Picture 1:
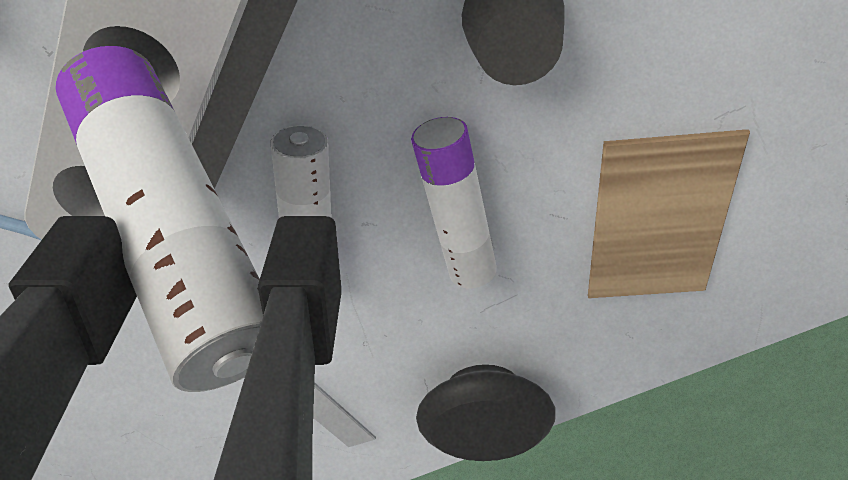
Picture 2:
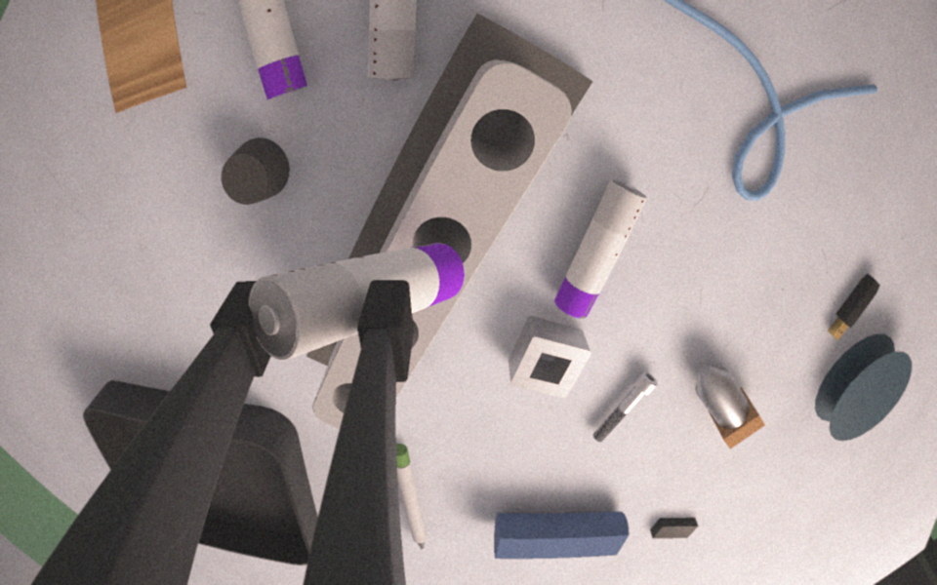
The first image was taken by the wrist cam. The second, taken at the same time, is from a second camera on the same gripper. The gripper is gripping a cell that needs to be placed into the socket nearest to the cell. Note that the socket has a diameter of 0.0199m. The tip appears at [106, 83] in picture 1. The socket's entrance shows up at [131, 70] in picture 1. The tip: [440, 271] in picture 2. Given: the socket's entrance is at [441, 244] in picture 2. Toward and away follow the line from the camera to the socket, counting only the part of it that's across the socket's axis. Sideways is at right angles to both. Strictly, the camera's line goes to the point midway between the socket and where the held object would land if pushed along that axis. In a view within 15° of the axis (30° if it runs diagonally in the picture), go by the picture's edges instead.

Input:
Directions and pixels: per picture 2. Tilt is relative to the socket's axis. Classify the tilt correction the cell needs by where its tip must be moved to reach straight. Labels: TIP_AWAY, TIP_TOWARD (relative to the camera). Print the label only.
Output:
TIP_TOWARD

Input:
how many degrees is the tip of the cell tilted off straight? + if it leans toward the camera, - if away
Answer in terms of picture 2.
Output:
-12°

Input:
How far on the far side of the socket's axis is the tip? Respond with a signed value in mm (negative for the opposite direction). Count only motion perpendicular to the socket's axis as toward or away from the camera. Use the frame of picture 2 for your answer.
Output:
4

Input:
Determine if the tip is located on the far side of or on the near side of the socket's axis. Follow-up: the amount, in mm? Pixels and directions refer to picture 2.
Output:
Far side, 4 mm

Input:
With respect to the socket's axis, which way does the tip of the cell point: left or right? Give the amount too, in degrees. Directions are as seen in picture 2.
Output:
Right, 32 degrees

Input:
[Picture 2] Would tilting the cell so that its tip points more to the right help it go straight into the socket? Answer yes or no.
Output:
no

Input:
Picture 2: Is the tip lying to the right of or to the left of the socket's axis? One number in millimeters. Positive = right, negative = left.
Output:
0
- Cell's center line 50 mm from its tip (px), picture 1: [197, 283]
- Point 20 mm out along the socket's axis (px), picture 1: [99, 123]
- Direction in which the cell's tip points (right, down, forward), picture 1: [-0.50, -0.75, 0.43]
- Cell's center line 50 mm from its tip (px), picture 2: [322, 304]
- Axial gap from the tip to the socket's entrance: 12 mm
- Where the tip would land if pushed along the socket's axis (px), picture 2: [441, 255]
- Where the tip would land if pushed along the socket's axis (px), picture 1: [126, 53]
